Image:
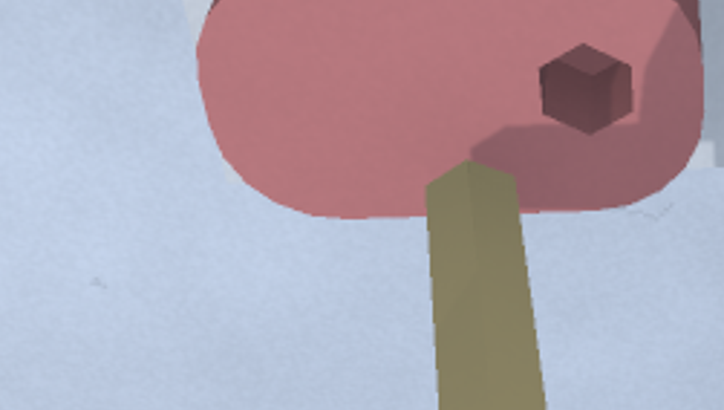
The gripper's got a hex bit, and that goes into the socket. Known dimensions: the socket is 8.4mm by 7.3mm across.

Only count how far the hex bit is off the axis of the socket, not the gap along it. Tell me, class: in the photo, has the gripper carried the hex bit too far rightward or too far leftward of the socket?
It has carried it too far leftward.
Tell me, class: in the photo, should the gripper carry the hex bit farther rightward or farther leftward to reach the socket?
It should carry it farther rightward.
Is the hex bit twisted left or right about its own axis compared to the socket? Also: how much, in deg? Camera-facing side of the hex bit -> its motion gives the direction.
Left, 1 degree
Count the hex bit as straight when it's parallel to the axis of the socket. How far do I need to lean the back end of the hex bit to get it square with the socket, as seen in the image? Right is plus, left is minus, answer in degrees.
-7°
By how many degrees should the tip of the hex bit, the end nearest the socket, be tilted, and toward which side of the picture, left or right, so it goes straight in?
7° to the right
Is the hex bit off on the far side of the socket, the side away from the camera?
Yes
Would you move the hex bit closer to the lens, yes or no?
Yes
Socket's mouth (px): (586,90)
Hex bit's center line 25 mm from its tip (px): (492,397)
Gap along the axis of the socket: 5 mm
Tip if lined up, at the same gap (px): (585,119)
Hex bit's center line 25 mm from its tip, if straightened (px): (445,401)
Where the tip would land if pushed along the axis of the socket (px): (476,168)
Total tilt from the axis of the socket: 7 degrees
